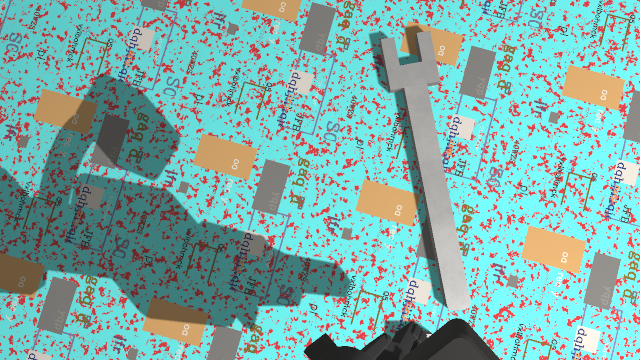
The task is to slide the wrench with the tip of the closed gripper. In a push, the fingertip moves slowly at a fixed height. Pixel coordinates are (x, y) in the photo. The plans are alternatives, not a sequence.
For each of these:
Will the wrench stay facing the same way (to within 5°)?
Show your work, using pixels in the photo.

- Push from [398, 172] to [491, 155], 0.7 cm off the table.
Center of mass: [428, 157]
Looking along the push, its line passes 0.9 cm right of the center of mass.
Pushing on the right turns it counterclockwise.
Answer: No

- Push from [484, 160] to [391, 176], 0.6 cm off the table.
Center of mass: [428, 157]
Looking along the push, its line passes 1.1 cm left of the center of mass.
Pushing on the left turns it clockwise.
Answer: No

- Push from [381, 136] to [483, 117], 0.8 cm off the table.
Center of mass: [428, 157]
Looking along the push, its line passes 2.6 cm left of the center of mass.
Pushing on the left turns it clockwise.
Answer: No

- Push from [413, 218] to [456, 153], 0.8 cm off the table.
Center of mass: [428, 157]
Looking along the push, its line passes 1.9 cm right of the center of mass.
Pushing on the right turns it counterclockwise.
Answer: No

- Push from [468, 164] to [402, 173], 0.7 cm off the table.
Center of mass: [428, 157]
Looking along the push, its line passes 1.1 cm left of the center of mass.
Pushing on the left turns it clockwise.
Answer: No
